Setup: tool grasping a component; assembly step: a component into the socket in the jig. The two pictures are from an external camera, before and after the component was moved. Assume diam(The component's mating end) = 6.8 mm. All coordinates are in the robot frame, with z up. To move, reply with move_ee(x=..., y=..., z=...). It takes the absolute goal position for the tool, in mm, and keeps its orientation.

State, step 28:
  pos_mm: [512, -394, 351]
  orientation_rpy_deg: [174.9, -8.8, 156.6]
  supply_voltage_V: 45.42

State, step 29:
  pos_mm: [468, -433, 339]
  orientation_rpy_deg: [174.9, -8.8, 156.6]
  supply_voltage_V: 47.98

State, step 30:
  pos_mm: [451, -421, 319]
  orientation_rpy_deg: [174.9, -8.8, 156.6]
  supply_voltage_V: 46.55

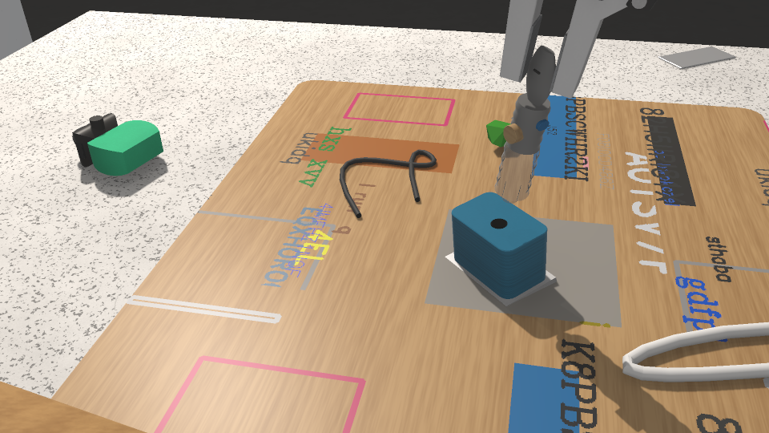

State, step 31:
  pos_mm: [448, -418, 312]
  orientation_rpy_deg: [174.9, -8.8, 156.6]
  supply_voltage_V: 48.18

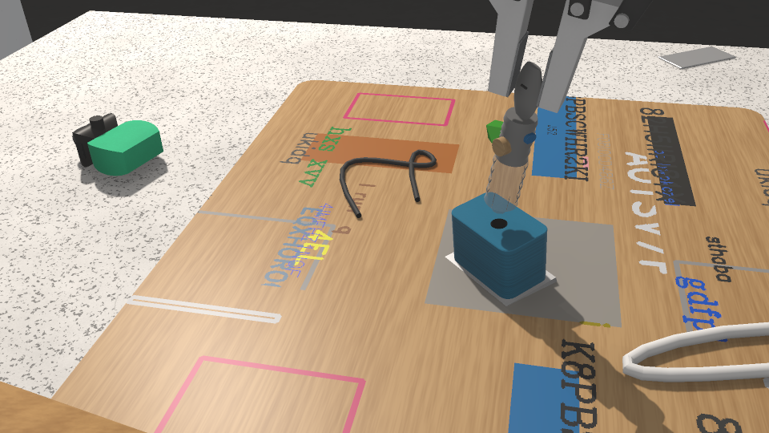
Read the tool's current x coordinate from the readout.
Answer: 448 mm
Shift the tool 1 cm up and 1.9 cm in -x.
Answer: move_ee(x=429, y=-418, z=322)
